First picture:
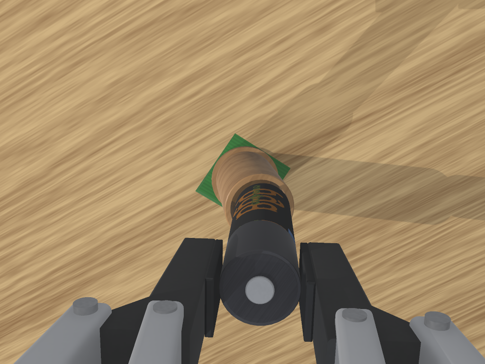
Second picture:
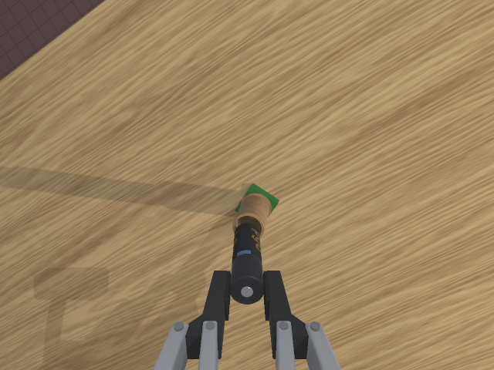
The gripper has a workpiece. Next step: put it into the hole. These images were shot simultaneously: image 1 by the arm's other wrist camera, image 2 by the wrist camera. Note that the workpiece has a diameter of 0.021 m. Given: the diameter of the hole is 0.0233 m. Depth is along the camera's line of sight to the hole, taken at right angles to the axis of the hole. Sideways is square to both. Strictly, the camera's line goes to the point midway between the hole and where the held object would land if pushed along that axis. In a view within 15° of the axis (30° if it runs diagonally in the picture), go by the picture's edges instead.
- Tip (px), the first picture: [262, 209]
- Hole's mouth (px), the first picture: [259, 208]
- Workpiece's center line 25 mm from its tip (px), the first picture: [261, 231]
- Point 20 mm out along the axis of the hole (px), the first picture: [268, 225]
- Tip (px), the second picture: [247, 233]
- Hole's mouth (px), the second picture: [248, 228]
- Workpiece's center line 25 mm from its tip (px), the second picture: [247, 250]
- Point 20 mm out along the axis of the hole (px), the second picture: [244, 239]
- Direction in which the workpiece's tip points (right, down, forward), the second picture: [0.00, -0.33, 0.94]
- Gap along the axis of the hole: 7 mm
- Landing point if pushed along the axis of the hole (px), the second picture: [248, 229]
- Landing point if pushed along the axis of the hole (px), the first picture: [259, 204]

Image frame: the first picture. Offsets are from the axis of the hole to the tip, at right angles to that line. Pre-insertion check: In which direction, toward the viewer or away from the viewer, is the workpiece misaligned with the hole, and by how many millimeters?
Toward the viewer, 2 mm

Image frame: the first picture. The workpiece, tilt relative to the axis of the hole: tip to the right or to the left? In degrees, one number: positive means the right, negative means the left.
8.1

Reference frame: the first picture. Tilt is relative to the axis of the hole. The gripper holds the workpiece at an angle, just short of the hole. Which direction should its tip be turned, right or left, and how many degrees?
Left, 8.1 degrees

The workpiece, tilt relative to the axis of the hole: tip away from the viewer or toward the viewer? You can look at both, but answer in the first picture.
Away

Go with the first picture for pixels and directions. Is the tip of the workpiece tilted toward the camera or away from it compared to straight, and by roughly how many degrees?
Away from the camera, 5.4°

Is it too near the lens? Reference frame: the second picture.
No

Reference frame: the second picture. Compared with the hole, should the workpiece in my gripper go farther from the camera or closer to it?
It should go closer to the camera.

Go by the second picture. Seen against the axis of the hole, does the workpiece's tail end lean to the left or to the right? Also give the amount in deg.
9.5° right

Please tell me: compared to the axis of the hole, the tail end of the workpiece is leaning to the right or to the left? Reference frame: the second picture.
Right
